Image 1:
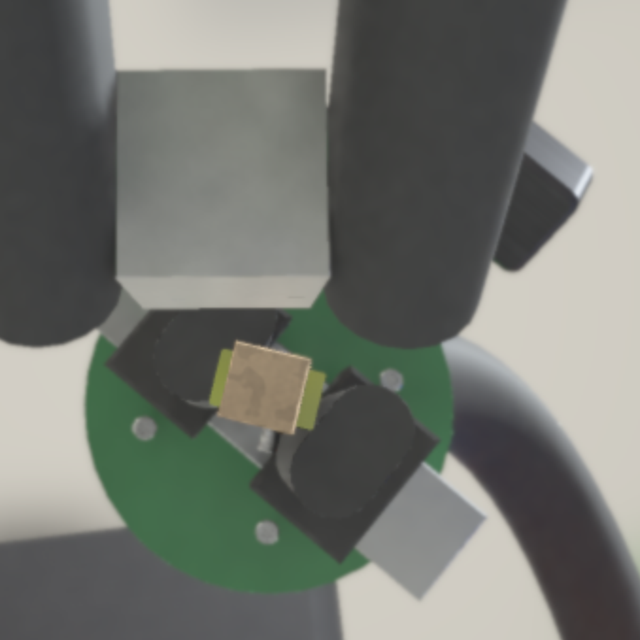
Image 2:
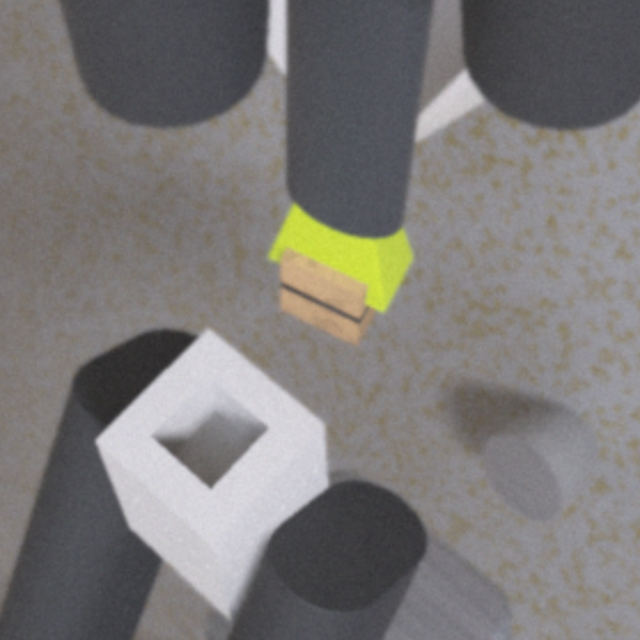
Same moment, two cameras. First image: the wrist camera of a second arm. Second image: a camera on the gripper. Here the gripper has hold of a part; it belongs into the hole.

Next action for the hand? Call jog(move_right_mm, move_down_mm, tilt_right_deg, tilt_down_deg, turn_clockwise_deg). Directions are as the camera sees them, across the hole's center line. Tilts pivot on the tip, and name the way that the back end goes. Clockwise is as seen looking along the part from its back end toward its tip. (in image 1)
jog(-3.6, -14.6, -4, 0, 14)
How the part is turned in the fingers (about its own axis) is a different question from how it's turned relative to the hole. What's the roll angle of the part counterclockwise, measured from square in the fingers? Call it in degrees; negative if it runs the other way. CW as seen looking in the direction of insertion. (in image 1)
-26
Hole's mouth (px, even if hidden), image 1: (226, 225)
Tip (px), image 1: (263, 387)
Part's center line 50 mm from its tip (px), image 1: (279, 394)
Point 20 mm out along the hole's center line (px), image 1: (228, 255)
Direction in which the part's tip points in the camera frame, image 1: [-0.07, -0.11, -0.99]
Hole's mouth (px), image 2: (210, 432)
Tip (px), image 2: (338, 295)
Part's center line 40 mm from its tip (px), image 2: (354, 43)
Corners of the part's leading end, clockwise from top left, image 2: (320, 244), (394, 278), (357, 348), (281, 311)
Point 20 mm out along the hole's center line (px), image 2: (188, 337)
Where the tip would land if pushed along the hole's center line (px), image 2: (340, 346)
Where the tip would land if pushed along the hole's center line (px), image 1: (266, 384)
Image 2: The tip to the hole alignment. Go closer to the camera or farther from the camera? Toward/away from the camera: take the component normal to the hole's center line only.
Closer
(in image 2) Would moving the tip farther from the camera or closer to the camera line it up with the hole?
Closer
